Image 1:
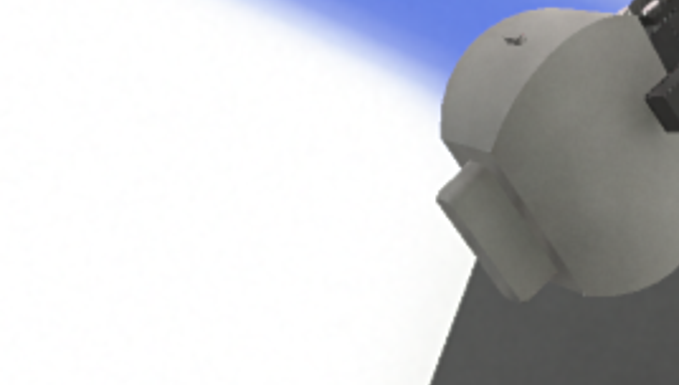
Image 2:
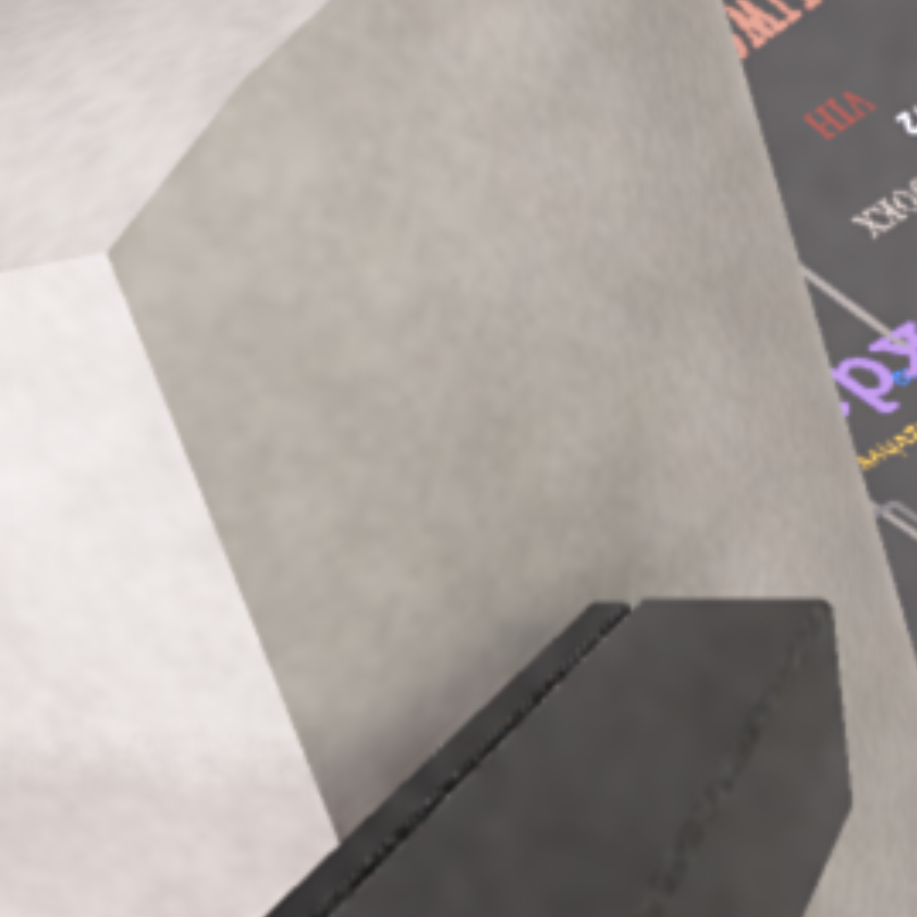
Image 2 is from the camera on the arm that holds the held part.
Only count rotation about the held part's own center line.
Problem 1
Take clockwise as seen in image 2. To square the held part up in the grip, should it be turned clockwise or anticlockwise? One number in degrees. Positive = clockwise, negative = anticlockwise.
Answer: 11
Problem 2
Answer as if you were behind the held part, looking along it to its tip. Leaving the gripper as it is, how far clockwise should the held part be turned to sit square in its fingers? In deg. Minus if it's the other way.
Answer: 11
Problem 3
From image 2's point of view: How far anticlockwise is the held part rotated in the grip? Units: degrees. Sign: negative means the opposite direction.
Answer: 11
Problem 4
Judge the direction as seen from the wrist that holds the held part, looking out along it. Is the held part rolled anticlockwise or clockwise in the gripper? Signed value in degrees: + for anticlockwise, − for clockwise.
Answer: 11
